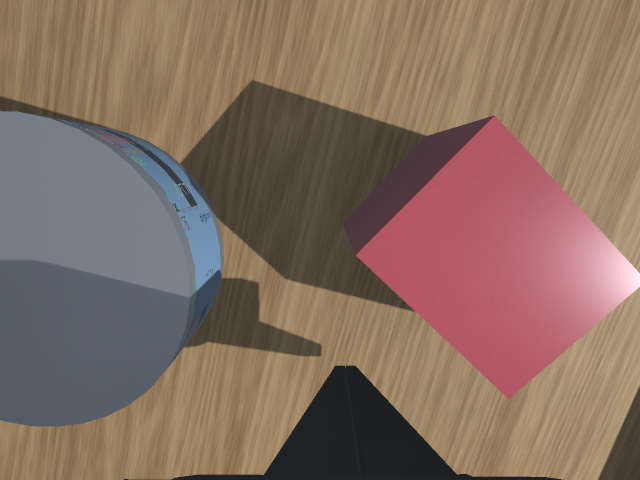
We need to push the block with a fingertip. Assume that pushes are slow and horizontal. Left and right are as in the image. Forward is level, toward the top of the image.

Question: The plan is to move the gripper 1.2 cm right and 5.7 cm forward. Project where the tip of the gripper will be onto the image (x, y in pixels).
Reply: (386, 208)

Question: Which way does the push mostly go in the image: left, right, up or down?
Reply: up

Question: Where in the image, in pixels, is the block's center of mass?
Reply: (461, 246)

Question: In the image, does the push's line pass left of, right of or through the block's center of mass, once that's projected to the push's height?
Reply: Left of it

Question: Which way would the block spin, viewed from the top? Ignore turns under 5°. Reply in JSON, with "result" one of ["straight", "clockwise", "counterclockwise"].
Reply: {"result": "clockwise"}
